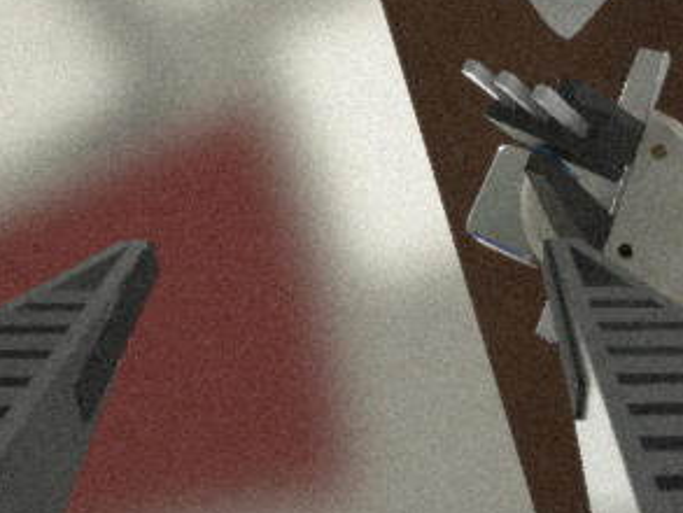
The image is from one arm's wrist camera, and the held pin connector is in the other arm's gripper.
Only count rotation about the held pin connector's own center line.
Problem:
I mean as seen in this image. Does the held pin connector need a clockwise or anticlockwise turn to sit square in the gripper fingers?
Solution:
anticlockwise
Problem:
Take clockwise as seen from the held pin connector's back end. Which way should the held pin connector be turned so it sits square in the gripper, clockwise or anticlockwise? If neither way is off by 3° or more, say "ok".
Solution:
clockwise
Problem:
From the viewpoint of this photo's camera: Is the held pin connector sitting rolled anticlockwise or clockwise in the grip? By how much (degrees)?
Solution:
clockwise, 9°
